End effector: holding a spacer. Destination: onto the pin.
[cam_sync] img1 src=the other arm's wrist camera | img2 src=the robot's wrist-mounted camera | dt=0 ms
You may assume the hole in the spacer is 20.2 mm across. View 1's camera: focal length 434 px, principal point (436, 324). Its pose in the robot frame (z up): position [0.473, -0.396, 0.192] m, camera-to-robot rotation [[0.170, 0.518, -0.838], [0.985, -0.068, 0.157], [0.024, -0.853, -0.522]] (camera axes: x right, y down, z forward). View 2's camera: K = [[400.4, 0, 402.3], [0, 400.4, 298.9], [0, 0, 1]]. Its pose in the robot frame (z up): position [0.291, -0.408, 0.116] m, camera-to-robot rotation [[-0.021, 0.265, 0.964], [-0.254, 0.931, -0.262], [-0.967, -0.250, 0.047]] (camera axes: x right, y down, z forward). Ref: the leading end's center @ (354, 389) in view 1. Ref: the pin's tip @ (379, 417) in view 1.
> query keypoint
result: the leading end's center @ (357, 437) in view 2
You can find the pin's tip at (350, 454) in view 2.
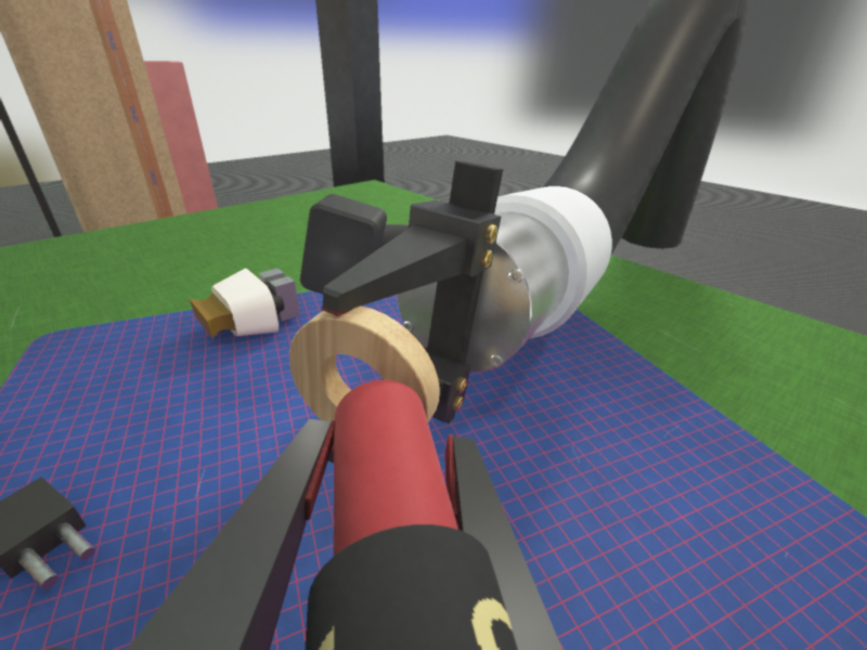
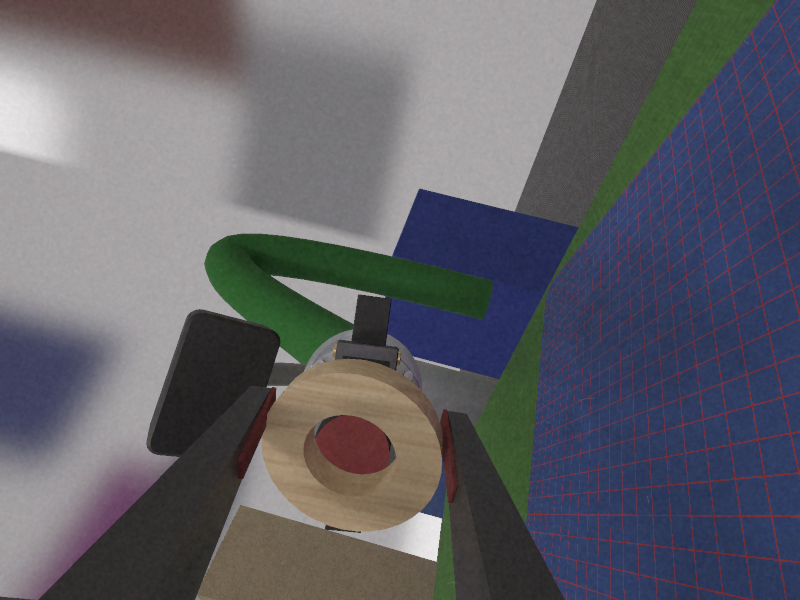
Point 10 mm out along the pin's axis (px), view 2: (349, 459)

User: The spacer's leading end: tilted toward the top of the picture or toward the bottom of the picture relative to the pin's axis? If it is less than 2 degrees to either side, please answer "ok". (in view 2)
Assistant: Up
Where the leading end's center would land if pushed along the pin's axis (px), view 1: (356, 420)
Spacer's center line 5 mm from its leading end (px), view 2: (351, 450)
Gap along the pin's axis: 12.1 mm
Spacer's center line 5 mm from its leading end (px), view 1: (365, 377)
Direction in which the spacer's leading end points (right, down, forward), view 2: [0.13, -0.27, 0.95]
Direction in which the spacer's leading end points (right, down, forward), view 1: [-0.39, 0.48, -0.79]
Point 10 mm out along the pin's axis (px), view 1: (376, 391)

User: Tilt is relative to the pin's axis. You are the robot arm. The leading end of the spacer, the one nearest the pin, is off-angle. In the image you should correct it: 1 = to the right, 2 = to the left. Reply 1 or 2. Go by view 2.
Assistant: 2

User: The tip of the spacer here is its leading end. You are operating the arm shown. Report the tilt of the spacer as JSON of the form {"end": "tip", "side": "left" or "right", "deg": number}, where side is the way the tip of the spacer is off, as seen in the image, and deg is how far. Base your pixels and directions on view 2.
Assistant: {"end": "tip", "side": "right", "deg": 12}

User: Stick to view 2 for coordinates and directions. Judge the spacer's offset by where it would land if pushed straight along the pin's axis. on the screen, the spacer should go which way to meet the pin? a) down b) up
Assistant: a

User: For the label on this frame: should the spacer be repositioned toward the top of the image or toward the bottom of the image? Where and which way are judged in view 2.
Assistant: Bottom
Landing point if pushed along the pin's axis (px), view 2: (357, 434)

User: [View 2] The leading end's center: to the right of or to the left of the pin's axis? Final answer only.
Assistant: Right

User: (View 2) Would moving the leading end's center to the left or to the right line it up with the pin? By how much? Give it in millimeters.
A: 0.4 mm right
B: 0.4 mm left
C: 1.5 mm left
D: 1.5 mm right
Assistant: C

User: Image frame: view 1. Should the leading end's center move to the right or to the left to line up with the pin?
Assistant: Right
